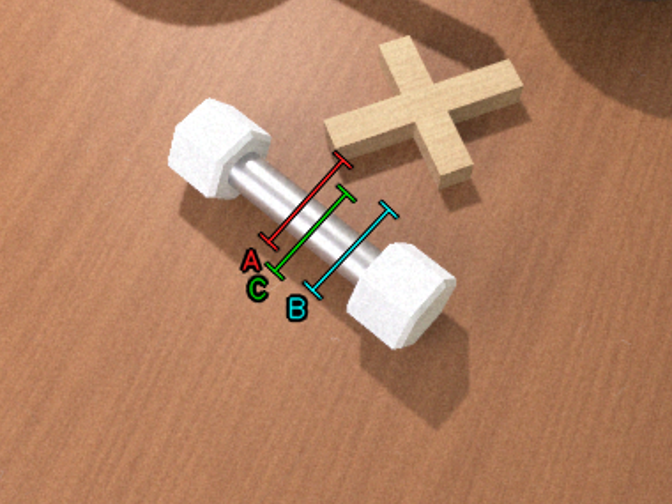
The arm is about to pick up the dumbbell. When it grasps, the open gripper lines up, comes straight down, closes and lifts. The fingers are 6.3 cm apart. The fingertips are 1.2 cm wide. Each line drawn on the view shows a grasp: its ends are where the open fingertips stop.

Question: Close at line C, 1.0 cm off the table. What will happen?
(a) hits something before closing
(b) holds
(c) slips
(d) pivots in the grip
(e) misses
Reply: b
